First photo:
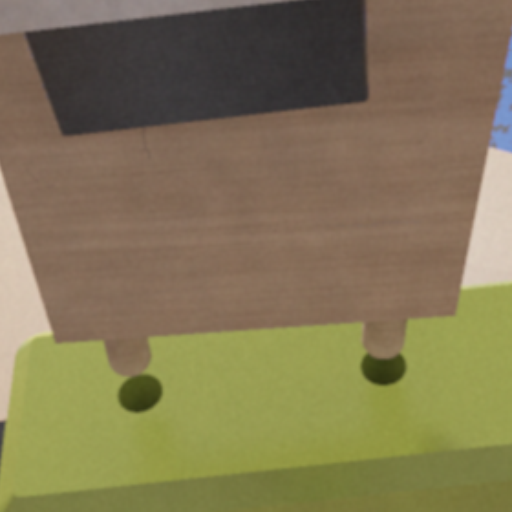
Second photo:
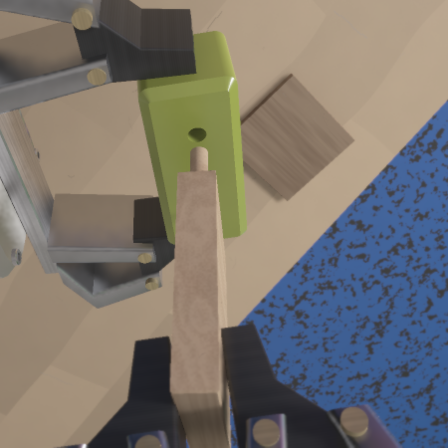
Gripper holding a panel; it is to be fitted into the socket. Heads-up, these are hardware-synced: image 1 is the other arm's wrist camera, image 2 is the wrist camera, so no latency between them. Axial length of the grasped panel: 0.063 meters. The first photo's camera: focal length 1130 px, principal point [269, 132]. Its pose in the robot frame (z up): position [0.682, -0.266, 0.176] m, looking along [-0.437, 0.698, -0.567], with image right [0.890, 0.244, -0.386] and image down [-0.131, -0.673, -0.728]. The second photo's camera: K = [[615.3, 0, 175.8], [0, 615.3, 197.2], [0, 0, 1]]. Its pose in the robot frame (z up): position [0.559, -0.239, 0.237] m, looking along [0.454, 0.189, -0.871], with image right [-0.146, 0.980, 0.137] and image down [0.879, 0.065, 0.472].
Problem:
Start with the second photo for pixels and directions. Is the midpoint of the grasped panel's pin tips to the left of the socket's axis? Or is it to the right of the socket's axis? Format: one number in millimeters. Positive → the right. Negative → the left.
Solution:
-0.1
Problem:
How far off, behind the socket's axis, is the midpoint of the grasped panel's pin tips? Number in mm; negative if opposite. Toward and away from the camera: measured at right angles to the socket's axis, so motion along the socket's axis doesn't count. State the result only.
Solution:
0.1
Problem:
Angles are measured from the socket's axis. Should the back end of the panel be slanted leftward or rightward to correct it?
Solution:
It should be slanted rightward.
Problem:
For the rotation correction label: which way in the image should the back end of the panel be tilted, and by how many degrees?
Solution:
Right, 7°
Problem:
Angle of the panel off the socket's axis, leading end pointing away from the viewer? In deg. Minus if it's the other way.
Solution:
-4
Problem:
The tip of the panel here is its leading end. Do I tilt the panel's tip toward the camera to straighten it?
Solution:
No.
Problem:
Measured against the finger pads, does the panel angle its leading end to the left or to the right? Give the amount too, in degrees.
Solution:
7° right
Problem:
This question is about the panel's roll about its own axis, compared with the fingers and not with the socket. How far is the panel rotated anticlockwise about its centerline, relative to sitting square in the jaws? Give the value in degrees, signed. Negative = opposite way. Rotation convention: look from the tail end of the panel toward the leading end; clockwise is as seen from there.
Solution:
0
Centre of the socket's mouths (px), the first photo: [261, 379]
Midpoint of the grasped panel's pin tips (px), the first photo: [257, 351]
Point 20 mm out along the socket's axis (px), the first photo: [239, 253]
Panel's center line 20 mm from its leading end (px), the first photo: [250, 236]
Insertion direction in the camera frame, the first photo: [0.10, 0.73, 0.67]
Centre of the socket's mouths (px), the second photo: [201, 171]
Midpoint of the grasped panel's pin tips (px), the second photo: [203, 184]
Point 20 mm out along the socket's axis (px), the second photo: [211, 226]
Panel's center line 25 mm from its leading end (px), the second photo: [203, 264]
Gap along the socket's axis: 5.1 mm
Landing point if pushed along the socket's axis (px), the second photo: [201, 171]
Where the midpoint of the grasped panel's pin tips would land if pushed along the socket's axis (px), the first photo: [262, 380]
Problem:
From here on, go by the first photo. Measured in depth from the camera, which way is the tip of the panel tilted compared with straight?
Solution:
Away from the camera
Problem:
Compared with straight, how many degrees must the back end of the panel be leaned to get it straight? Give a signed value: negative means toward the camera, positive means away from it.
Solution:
+7°
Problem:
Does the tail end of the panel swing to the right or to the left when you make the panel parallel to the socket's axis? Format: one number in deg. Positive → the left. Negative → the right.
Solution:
3
